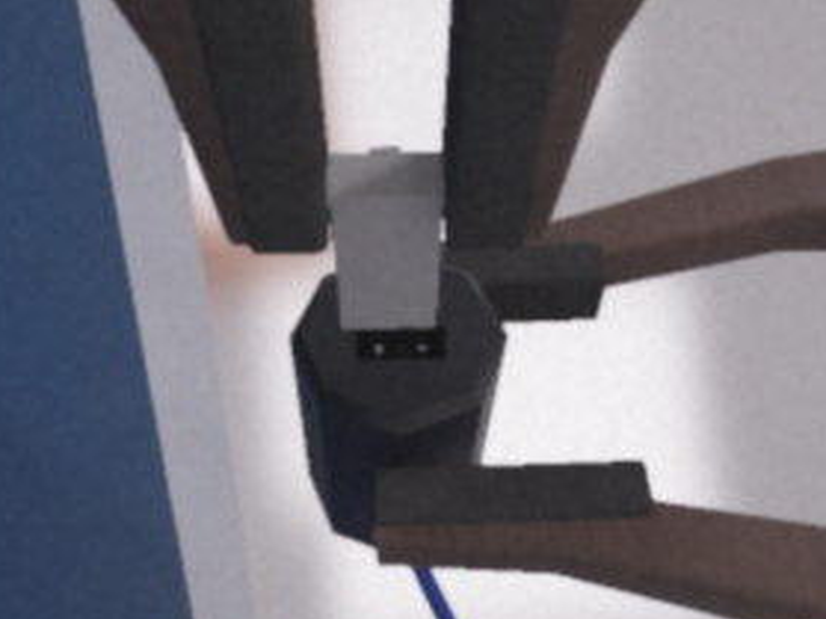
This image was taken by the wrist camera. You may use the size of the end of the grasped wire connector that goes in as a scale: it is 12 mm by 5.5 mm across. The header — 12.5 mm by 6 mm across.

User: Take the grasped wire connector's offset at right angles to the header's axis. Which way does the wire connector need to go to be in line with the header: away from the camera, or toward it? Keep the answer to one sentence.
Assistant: It needs to go away from the camera.

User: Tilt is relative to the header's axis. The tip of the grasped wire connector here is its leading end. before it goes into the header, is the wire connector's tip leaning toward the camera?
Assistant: no

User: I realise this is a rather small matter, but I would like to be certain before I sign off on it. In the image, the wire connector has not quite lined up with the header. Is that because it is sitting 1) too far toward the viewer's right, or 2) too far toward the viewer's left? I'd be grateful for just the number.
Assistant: 2

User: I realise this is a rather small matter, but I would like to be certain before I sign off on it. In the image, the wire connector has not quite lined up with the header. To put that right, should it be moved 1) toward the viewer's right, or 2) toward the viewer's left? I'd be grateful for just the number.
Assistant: 1

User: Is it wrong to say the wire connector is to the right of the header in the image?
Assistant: Yes
